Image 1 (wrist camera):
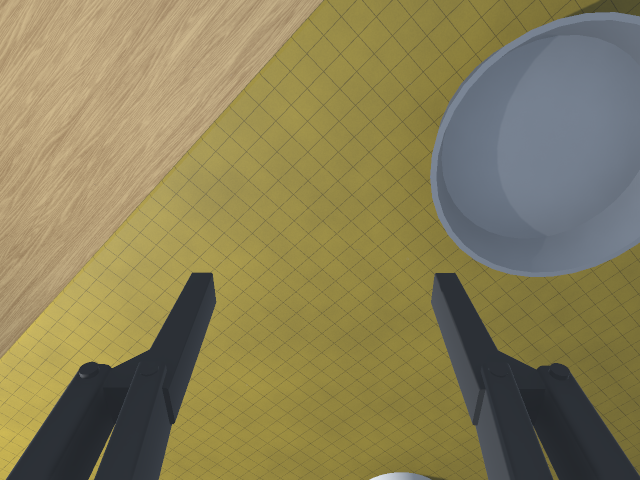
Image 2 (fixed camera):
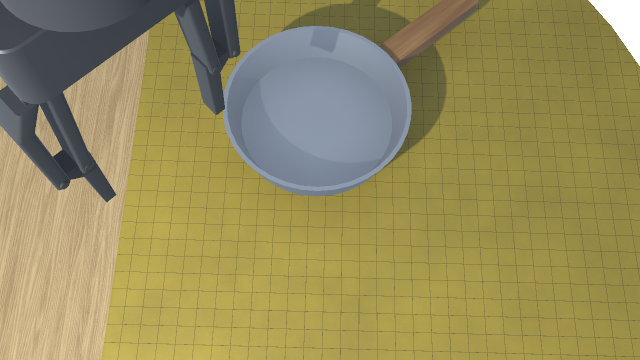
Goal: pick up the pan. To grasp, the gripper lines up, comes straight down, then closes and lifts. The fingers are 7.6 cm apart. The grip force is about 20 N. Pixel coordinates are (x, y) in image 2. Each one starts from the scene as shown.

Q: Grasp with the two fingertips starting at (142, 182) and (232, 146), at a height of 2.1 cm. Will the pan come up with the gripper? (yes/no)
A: no

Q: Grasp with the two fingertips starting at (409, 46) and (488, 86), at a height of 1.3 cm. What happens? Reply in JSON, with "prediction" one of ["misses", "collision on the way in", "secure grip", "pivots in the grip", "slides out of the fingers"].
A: {"prediction": "collision on the way in"}
